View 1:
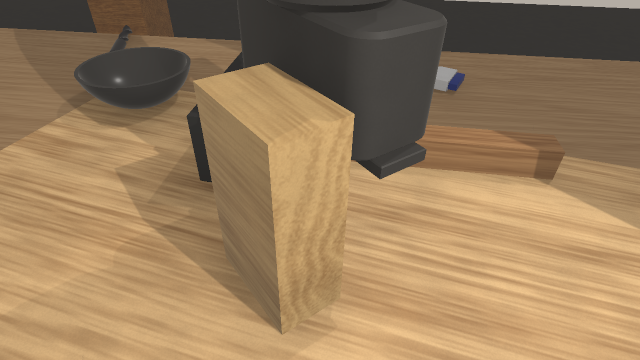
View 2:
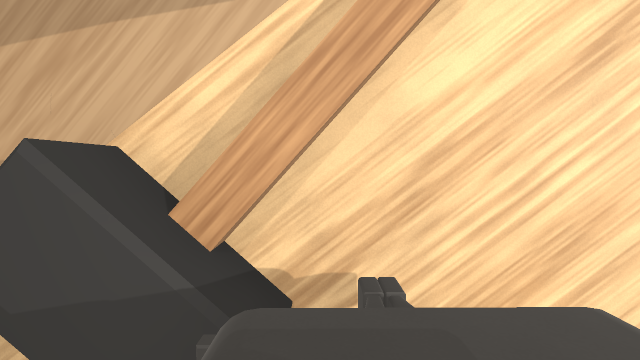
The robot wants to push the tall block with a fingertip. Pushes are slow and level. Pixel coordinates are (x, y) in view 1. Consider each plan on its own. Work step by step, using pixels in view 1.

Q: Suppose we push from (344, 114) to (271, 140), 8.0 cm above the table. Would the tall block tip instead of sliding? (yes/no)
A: Center of mass: (275, 202)
The push is 8.0 cm up, and the edge of the base is 1.6 cm past the center of mass.
Tipping takes table friction over about 0.2, and most tables have more.
Answer: yes

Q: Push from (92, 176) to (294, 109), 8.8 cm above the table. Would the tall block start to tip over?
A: Center of mass: (275, 202)
The push is 8.8 cm up, and the edge of the base is 1.6 cm past the center of mass.
Tipping takes table friction over about 0.2, and most tables have more.
Answer: Yes
